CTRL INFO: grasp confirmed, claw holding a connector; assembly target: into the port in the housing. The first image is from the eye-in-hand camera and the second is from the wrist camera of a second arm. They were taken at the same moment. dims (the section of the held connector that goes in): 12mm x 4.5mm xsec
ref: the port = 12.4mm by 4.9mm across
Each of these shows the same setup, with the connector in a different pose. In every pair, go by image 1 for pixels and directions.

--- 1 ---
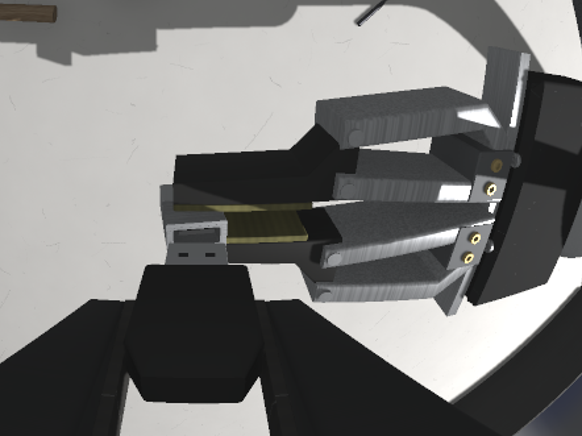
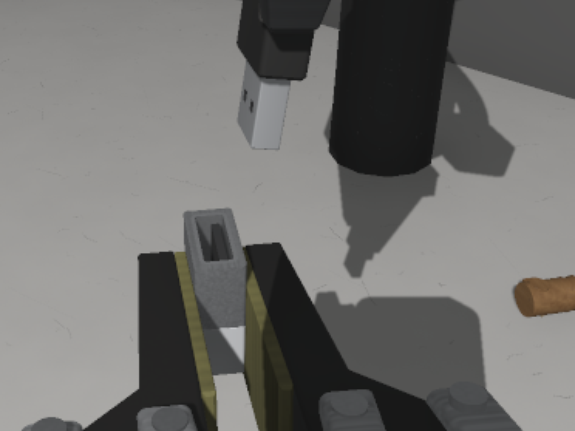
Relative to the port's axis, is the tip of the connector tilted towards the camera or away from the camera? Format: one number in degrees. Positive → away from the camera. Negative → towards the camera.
+11

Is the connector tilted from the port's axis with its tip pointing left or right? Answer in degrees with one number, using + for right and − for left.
+7

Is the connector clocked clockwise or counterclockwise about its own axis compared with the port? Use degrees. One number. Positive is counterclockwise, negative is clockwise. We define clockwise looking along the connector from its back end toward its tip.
0

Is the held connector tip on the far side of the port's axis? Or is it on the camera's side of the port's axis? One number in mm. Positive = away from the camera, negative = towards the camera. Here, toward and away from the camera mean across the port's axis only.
-7.8

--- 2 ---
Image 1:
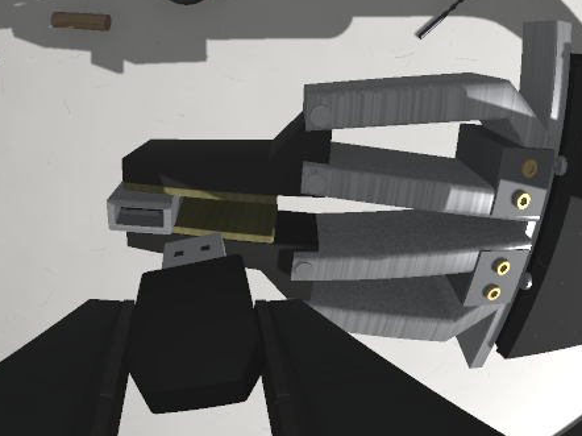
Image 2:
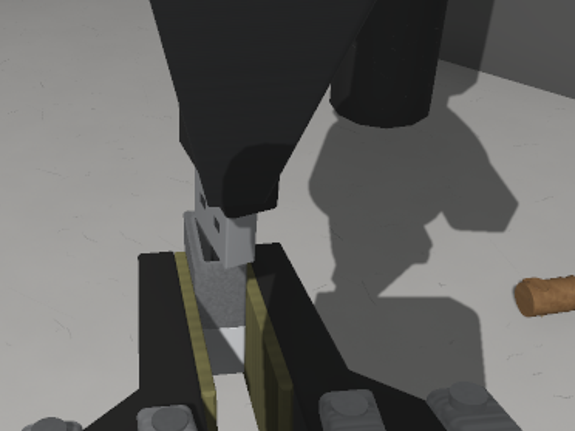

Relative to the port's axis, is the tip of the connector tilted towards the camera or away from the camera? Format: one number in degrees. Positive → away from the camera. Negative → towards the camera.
+2

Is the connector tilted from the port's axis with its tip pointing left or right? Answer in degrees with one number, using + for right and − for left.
-5

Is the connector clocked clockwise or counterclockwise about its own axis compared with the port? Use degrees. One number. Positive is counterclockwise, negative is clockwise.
+14
